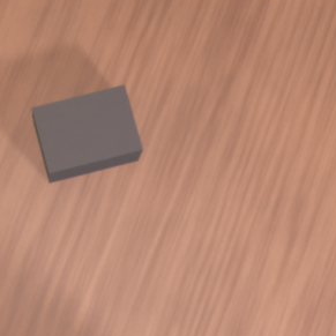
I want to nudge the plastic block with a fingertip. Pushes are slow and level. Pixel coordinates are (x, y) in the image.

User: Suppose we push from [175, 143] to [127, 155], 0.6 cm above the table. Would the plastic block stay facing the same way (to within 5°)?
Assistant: No.
